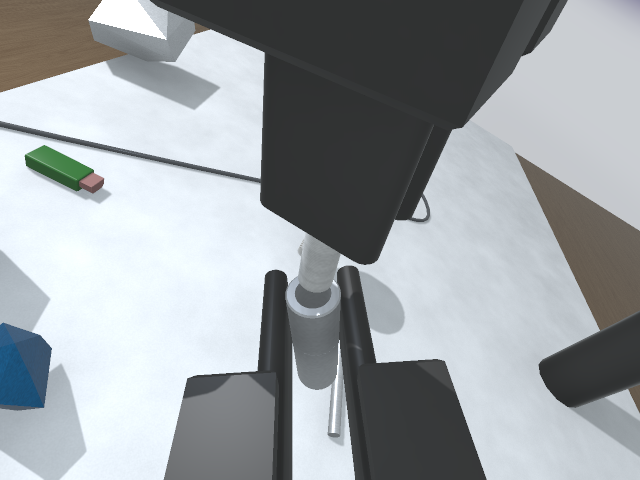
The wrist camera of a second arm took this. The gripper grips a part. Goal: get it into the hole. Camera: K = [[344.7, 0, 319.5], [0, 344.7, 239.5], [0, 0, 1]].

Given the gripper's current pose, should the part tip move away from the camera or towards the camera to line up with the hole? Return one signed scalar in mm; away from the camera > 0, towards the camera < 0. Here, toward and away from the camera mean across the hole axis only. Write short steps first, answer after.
Leading end at (314, 281), hole at (313, 292)
Gap along the axis ≈ 2.5 mm
Pushed straight in, it lands at (315, 287)
Its miss has a component of 5.3 px away from the camera
Scale that way ≈ 3.55 px/mm
Offset = 5.3 / 3.55 = 1.5 mm
Final answer: -1.5

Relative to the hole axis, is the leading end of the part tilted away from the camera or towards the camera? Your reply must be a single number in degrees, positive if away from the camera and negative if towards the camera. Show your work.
Leading end at (314, 281)
10 mm back along its center line: (321, 252)
If it were straight, that would be at (313, 252)
The difference has a component of 0.1 px away from the camera
At about 3.62 px/mm, that's 0.1 / 3.62 = 0.0 mm
Its tail end leans asin(0.0 / 10) = 0° that way
Final answer: 0

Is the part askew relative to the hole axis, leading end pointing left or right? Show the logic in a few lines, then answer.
Leading end at (314, 281)
10 mm back along its center line: (321, 252)
If it were straight, that would be at (313, 252)
The difference has a component of 8.0 px right
At about 4.81 px/mm, that's 8.0 / 4.81 = 1.7 mm
Its tail end leans asin(1.7 / 10) = 10° that way, so its leading end points left
Final answer: Left

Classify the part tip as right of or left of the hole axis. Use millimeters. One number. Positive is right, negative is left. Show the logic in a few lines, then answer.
Leading end at (314, 281), hole at (313, 292)
Gap along the axis ≈ 2.5 mm
Pushed straight in, it lands at (315, 287)
Its miss has a component of 2.4 px right
Scale that way ≈ 4.3 px/mm
Offset = 2.4 / 4.3 = 0.6 mm
Final answer: +0.6

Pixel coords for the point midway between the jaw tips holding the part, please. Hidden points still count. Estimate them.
(338, 208)

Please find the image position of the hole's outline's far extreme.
(312, 278)

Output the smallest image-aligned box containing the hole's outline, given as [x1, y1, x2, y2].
[294, 278, 331, 308]

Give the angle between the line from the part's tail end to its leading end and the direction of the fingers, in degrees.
0

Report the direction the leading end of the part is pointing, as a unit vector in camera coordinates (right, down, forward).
[-0.15, 0.69, 0.71]

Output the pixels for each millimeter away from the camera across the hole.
3.6

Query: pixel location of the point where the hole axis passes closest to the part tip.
(312, 286)

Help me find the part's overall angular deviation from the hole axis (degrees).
10
